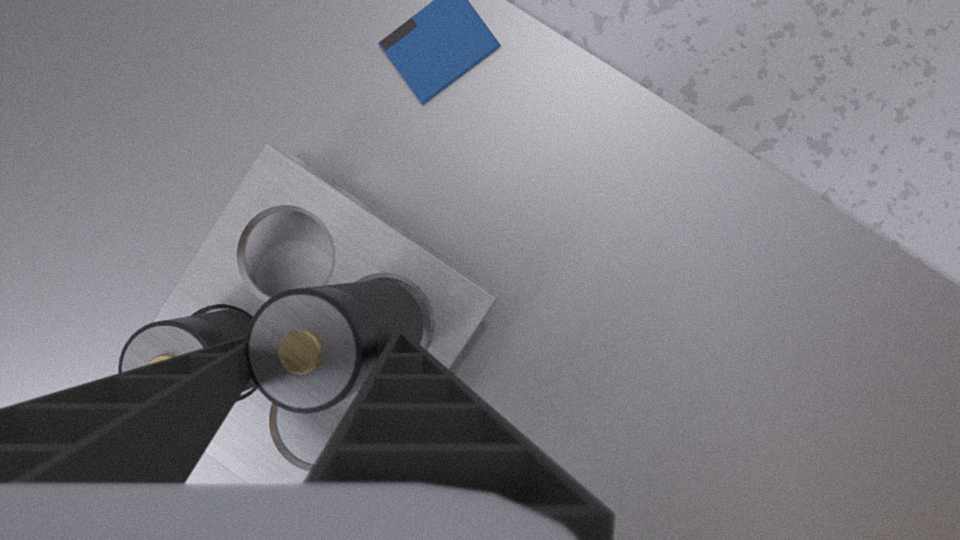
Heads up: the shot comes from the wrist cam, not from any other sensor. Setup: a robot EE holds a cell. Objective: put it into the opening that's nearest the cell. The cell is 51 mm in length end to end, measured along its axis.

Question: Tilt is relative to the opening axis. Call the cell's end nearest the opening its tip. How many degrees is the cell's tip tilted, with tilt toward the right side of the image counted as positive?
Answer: 5°
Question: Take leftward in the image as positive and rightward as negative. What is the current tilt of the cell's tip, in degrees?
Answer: -5°
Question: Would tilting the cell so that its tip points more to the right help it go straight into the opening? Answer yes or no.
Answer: no
